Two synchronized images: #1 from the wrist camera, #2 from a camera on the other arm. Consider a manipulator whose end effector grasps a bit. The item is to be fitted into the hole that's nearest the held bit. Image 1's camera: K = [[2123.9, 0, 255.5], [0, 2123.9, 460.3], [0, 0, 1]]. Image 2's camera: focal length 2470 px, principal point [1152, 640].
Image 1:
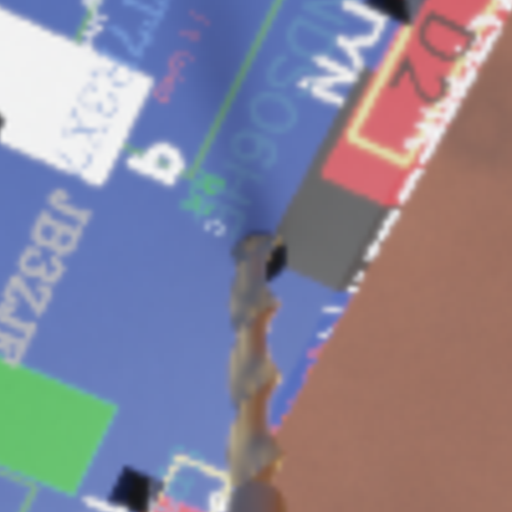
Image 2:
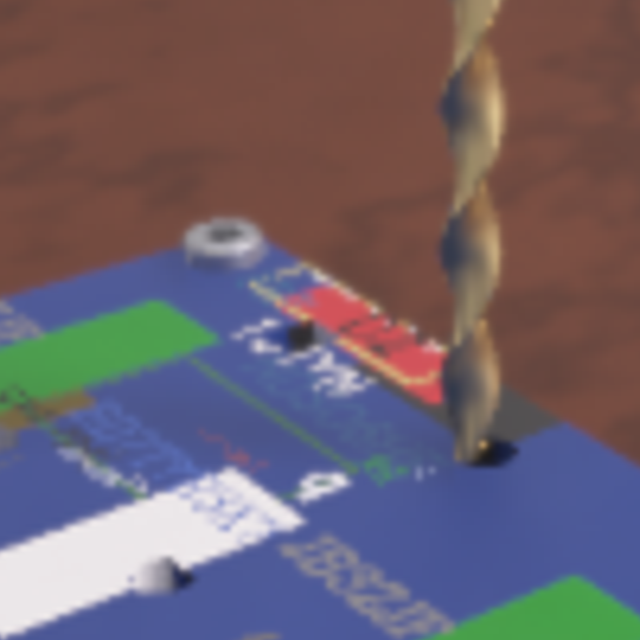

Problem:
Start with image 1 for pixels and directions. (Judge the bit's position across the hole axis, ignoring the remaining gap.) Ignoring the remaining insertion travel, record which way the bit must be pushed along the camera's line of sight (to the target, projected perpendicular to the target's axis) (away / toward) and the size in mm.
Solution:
Away, 1.1 mm
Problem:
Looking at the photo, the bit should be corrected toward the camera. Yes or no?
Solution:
No
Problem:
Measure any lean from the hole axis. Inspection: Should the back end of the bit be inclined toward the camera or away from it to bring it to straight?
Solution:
The back end should be inclined 7° toward the camera.
